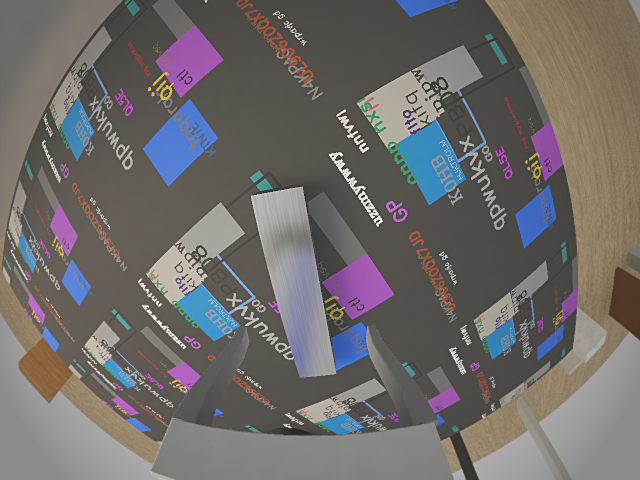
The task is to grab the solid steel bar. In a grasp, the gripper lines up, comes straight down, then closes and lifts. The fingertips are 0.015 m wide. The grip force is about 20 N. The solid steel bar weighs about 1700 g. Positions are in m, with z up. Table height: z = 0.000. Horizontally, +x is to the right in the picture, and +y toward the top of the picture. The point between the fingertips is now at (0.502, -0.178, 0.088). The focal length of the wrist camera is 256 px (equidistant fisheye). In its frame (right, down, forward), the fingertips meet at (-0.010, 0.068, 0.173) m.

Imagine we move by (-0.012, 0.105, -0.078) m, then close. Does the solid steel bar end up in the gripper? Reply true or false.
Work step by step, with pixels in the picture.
Open fingertips: (244, 176) and (343, 172)
Their height above the table: 0.010 m
Way in: clear.
Between the pads: nothing. They close 0.002 m to the side of it.
Answer: false
